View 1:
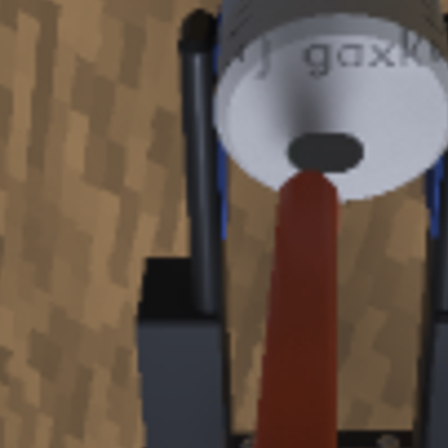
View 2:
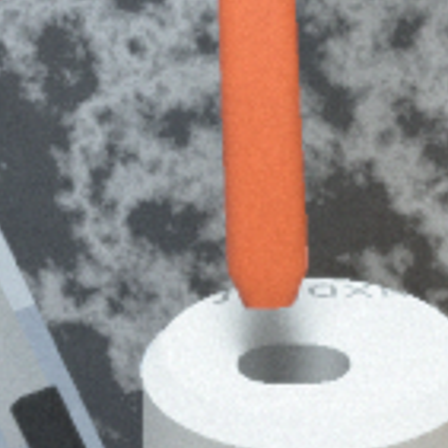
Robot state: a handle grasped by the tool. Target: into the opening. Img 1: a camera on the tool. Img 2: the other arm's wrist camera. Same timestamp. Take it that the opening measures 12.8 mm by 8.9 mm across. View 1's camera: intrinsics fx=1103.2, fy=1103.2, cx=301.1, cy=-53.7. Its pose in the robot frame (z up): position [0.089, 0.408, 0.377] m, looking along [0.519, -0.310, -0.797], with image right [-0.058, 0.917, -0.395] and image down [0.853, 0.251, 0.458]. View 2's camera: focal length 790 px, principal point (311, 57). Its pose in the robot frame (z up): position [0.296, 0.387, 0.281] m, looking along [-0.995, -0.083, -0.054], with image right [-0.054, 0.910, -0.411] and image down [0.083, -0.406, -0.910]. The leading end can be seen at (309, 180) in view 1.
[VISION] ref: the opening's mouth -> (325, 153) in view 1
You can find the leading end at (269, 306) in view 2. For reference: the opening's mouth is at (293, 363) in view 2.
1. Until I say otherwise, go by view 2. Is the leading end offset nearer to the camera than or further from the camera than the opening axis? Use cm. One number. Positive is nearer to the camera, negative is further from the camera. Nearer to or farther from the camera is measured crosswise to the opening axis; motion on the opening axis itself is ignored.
0.0

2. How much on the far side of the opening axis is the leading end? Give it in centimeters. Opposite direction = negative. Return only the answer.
0.0

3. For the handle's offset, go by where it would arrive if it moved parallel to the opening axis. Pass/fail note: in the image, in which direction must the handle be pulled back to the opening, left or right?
Right

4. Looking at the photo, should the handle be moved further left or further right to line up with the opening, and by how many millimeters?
Further right, 3 mm

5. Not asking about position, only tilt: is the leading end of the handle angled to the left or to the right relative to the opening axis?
Right

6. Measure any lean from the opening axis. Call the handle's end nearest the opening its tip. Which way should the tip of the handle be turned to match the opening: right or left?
Left

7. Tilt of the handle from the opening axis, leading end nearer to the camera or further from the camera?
Nearer
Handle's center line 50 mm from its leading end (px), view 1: (298, 396)
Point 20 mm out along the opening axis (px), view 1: (330, 247)
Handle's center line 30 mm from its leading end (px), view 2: (258, 38)
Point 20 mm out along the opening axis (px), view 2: (293, 186)
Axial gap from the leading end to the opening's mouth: 0.6 cm
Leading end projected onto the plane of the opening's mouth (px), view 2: (269, 362)
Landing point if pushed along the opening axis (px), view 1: (308, 152)
